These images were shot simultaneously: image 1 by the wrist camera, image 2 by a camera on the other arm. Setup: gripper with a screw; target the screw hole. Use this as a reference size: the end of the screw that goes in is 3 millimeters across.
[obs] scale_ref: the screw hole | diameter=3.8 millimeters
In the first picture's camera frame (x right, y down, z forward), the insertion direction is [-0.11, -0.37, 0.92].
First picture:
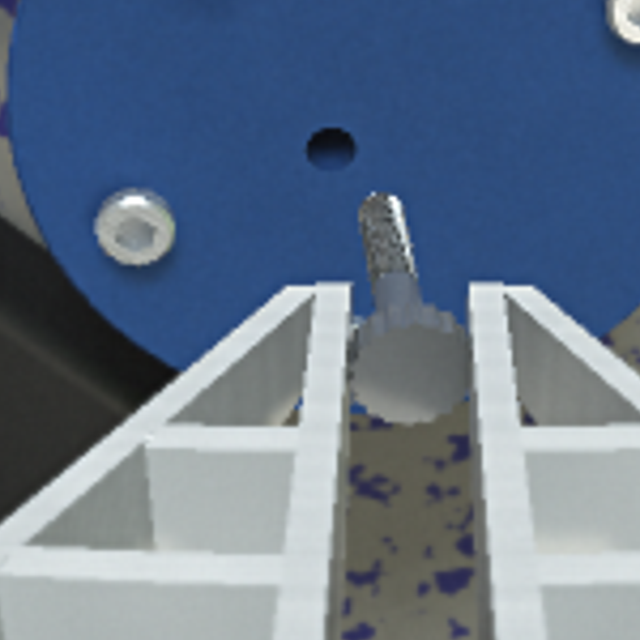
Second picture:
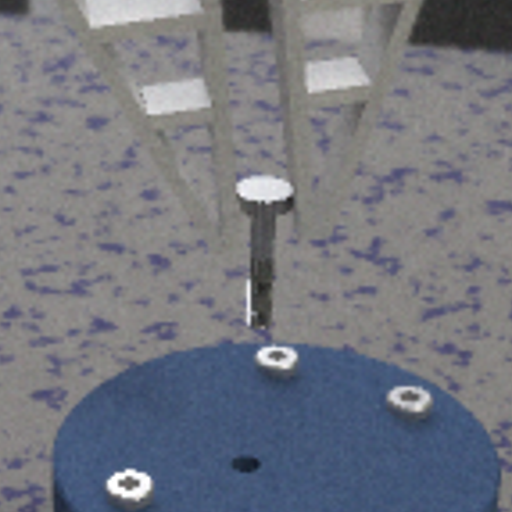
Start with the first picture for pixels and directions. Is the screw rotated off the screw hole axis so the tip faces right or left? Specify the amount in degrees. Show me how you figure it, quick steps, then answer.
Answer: Tip at x=380, y=210
10 mm back along its center line: x=396, y=293
If it were straight, that would be at x=396, y=293
The difference has a component of 0.0 px left
At about 16.43 px/mm, that's 0.0 / 16.43 = 0.0 mm
Its back end leans asin(0.0 / 10) = 0° that way
=> 0 degrees
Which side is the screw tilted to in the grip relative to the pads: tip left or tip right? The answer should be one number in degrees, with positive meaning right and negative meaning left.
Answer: -6
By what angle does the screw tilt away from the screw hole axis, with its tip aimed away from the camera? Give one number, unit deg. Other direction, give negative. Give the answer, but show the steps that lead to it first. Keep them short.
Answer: Tip at x=380, y=210
10 mm back along its center line: x=396, y=293
If it were straight, that would be at x=396, y=293
The difference has a component of 0.0 px away from the camera
At about 13.6 px/mm, that's 0.0 / 13.6 = 0.0 mm
Its back end leans asin(0.0 / 10) = 0° that way
=> 0
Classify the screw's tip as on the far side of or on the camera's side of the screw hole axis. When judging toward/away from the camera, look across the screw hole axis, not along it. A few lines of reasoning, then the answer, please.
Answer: The first picture: tip at x=380, y=210, screw hole at x=331, y=149
The second picture: tip at x=260, y=324, screw hole at x=245, y=464
Let g be the gap along the axis, d the offset away from the first picture's camera, and s the offset to the right in the first picture
s ≈ 2.7 mm
In the first picture it looks 4.5 mm out along the axis: 0.48 g + 0.88 d - 0.02 s = 4.5
In the second picture it looks 17.4 mm out along the axis: 0.83 g - 0.53 d + 0.16 s = 17.4
Solving: g = 17.6 mm, d = -4.4 mm
=> Camera's side
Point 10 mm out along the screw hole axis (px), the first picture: x=341, y=216
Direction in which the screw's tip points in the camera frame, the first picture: [-0.11, -0.37, 0.92]
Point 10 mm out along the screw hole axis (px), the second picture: x=247, y=396
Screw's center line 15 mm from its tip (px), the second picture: x=263, y=216
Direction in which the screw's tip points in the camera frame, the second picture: [0.01, 0.89, 0.46]
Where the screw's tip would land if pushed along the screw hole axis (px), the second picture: x=256, y=443
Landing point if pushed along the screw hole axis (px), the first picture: x=358, y=93
